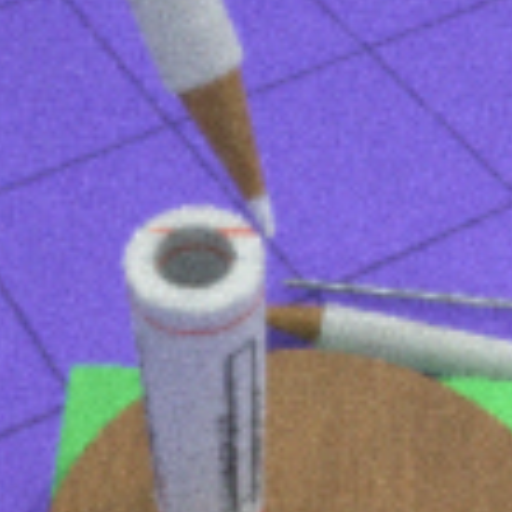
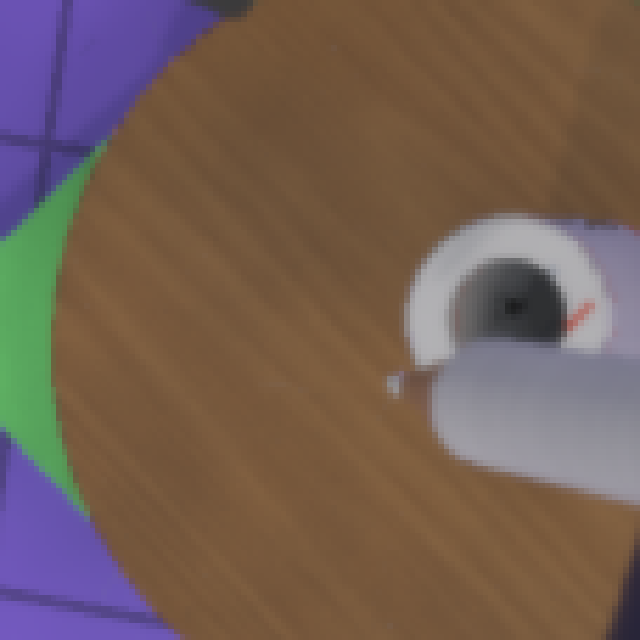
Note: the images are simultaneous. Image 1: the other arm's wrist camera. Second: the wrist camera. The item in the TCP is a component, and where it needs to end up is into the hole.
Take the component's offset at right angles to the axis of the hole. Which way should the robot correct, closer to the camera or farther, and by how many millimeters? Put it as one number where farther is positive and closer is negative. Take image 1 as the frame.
+3 mm

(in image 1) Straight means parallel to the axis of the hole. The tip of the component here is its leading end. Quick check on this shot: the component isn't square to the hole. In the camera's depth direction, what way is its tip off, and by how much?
Toward the camera, 26°

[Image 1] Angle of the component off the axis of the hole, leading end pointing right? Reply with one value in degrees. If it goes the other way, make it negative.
20

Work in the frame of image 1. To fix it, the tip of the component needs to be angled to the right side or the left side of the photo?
It needs to be angled to the left side.
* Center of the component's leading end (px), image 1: [271, 234]
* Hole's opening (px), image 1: [194, 256]
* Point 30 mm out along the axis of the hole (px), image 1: [182, 74]
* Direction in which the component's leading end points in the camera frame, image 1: [0.42, 0.83, 0.37]
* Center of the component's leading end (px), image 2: [391, 382]
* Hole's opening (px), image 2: [507, 318]
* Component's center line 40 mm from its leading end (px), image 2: [595, 421]
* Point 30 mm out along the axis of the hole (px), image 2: [442, 332]
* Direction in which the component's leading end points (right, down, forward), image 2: [-0.52, 0.07, 0.85]
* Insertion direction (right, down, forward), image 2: [0.02, 0.10, 0.99]
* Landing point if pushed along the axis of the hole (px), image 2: [409, 377]
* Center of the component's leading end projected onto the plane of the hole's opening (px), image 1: [270, 273]

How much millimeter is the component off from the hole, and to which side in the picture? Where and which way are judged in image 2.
8 mm to the left

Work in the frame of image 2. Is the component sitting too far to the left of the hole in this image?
Yes
